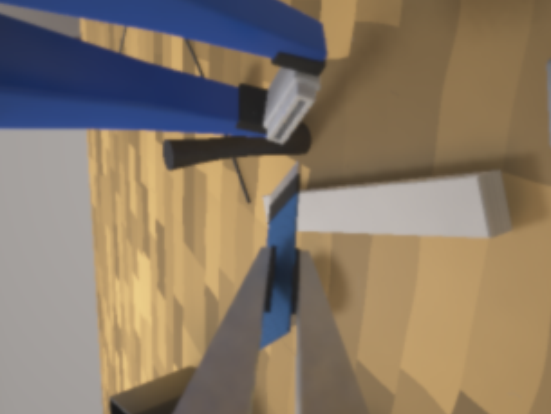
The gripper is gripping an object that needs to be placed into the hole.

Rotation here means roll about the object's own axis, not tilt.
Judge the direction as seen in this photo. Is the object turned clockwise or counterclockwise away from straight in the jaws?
Clockwise

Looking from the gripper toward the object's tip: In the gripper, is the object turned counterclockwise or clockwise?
Clockwise

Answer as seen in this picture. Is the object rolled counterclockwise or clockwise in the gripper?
Clockwise

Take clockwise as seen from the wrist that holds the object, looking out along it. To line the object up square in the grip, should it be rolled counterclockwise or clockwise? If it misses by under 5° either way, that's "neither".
Counterclockwise
